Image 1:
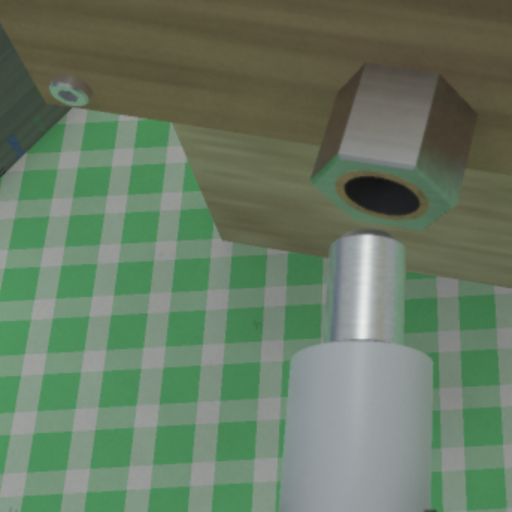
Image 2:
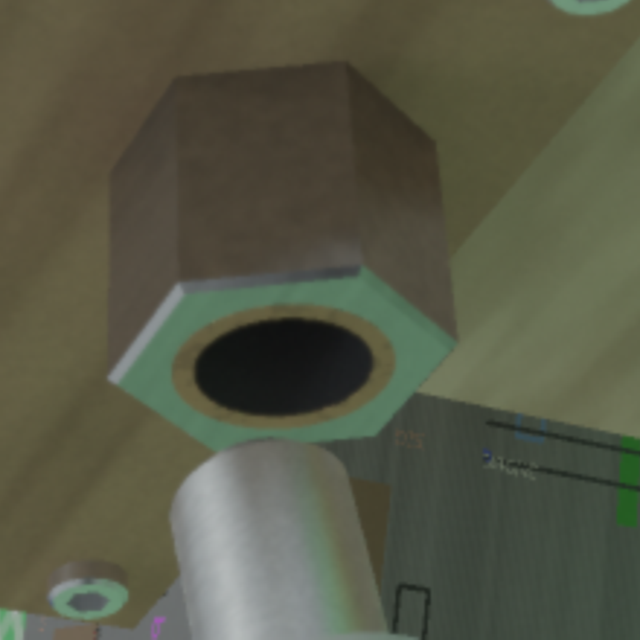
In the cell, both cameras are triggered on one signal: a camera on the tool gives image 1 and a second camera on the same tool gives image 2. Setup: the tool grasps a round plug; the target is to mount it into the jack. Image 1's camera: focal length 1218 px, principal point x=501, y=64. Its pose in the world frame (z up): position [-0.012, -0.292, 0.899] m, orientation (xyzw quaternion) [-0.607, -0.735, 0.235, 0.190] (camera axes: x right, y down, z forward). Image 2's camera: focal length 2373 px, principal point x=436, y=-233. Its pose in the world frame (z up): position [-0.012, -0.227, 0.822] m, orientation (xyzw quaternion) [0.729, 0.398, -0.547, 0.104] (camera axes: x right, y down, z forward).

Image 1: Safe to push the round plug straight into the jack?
No. Swing the round plug's back end 11° left, pivoting on its tip. Shift the round plug 1.9 mm away from the camera. Then push it straight in.
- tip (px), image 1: x=368, y=239
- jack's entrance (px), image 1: x=382, y=196
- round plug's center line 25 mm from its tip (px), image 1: x=357, y=471
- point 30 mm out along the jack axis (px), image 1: x=312, y=452
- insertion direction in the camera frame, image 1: [0.18, -0.80, 0.57]
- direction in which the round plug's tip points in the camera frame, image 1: [-0.01, -0.86, 0.52]
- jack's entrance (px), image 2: x=283, y=368
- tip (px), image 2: x=255, y=479
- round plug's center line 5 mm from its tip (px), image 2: x=275, y=567
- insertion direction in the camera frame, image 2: [-0.09, -0.69, 0.72]
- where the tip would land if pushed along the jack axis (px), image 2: x=250, y=358
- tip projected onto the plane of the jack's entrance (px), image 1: x=382, y=188
